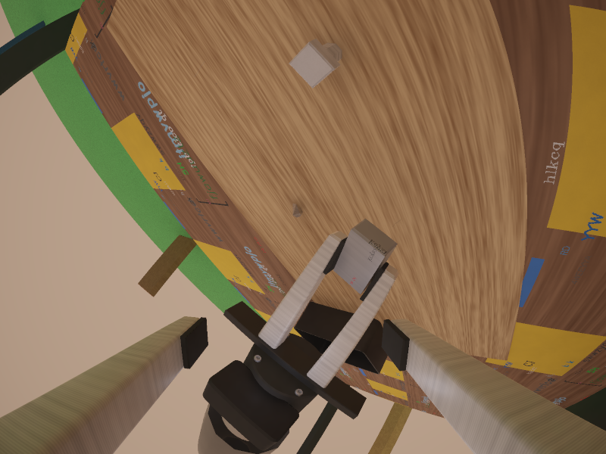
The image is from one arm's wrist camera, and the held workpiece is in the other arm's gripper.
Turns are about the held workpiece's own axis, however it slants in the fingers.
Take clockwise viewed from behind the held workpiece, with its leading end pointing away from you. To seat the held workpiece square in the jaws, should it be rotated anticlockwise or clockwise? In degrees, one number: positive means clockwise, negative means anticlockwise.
7

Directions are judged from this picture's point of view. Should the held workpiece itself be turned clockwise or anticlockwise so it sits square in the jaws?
Anticlockwise

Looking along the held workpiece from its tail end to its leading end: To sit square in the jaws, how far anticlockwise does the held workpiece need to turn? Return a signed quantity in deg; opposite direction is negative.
-7

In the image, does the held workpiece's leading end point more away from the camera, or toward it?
Toward

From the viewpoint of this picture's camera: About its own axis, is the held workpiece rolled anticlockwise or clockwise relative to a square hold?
Clockwise
